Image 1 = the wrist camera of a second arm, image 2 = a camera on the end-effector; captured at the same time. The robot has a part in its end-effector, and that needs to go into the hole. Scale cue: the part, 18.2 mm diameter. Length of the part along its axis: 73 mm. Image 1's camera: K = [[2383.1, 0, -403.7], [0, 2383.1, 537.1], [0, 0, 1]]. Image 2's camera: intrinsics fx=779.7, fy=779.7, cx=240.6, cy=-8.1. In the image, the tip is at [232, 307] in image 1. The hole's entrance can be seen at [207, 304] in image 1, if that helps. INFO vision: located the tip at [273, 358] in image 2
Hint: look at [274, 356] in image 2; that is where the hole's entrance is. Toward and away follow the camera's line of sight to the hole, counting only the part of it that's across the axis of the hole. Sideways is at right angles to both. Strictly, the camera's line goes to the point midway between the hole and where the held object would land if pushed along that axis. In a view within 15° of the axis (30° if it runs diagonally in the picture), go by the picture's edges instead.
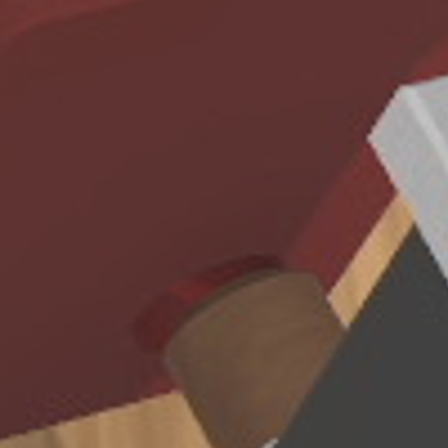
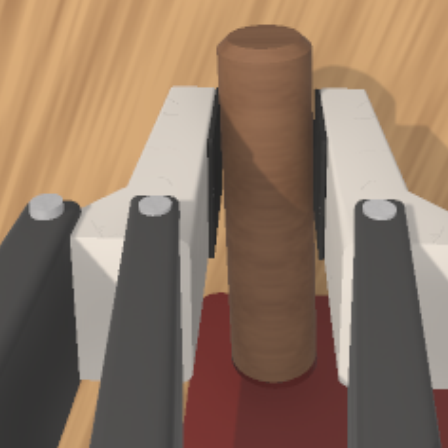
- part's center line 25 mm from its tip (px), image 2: [270, 257]
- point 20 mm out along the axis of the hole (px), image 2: [275, 278]
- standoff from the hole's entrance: 3.0 mm
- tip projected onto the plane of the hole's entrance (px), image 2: [273, 369]
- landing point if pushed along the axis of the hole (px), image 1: [220, 284]
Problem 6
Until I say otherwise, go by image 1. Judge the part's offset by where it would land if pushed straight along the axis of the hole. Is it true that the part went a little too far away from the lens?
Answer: No
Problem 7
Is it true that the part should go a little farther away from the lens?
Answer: Yes
